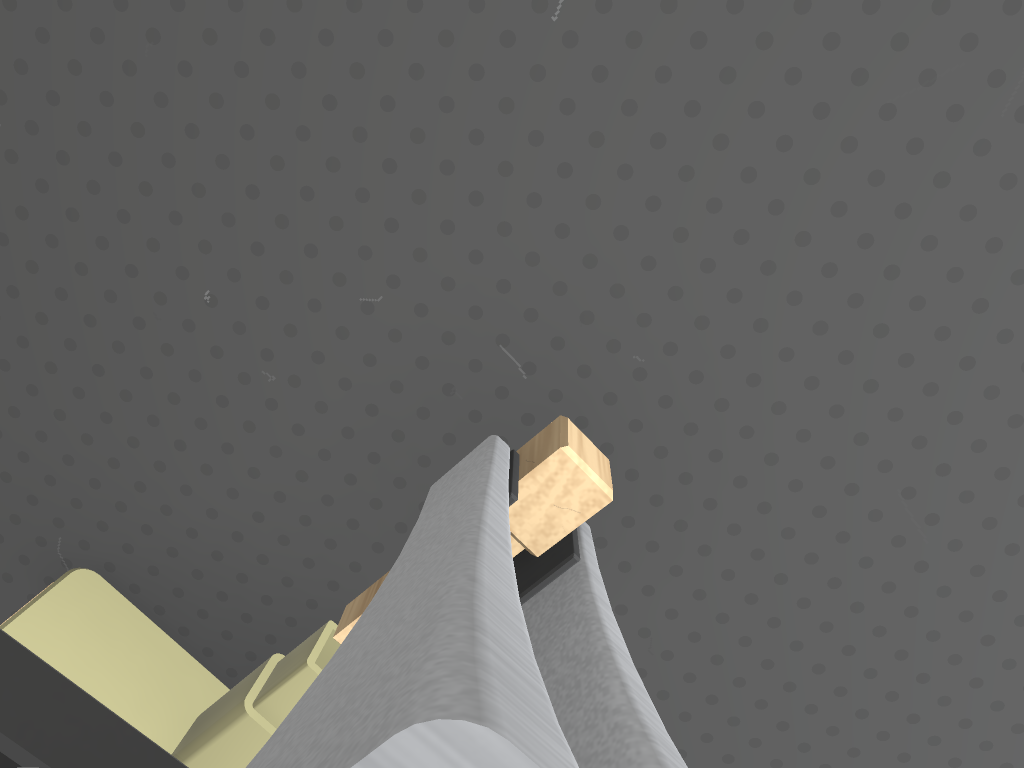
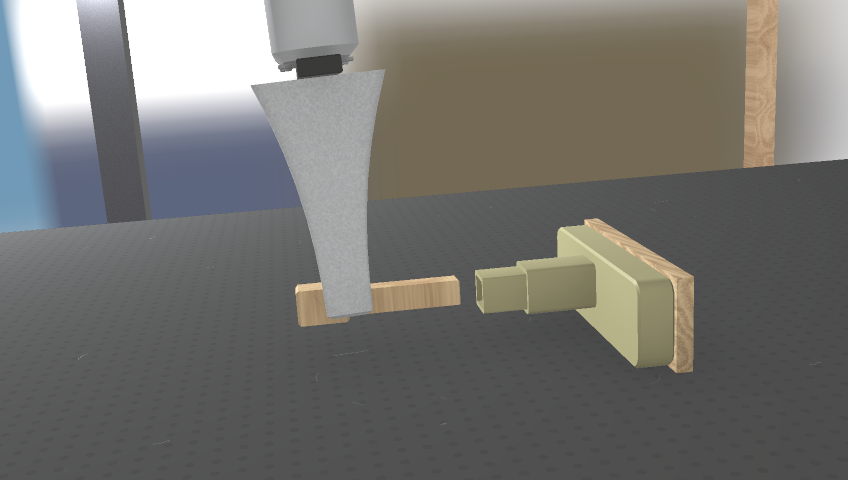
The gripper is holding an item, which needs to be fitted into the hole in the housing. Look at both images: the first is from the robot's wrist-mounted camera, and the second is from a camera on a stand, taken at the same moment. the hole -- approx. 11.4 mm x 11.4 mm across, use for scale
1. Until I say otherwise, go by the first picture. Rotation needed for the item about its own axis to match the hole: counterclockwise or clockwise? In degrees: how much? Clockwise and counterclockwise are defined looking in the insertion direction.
clockwise, 4 deg

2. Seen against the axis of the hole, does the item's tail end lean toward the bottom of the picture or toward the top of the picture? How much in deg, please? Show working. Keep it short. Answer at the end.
Tip at (355, 637)
50 mm back along its center line: (530, 499)
If it were straight, that would be at (530, 499)
The difference has a component of 0.0 px toward the bottom of the picture
At about 5.33 px/mm, that's 0.0 / 5.33 = 0.0 mm
Its tail end leans asin(0.0 / 50) = 0° that way
Final answer: 0 deg

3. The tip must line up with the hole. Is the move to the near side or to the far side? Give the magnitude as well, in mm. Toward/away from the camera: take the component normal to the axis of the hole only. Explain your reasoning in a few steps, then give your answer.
The first picture: tip at (355, 637), hole at (343, 662)
The second picture: tip at (458, 289), hole at (479, 291)
Let g be the gap along the axis, d the offset away from the first picture's camera, and s the offset downward in the first picture
s ≈ -2.6 mm
In the first picture it looks 4.8 mm out along the axis: 0.77 g + 0.64 d + 0.01 s = 4.8
In the second picture it looks -1.6 mm across the axis (down is positive): 0.81 d - 0.58 s = -1.6
Solving: g = 9.5 mm, d = -3.8 mm
Final answer: far side, 3.8 mm
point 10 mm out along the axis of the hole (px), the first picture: (373, 638)
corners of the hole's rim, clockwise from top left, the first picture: (333, 628), (369, 662), (353, 698), (314, 662)
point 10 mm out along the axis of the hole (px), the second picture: (455, 294)
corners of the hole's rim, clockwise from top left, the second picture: (476, 274), (481, 282), (482, 308), (477, 301)
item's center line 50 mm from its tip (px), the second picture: (334, 301)
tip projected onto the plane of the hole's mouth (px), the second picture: (480, 287)
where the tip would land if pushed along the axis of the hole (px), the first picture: (326, 660)
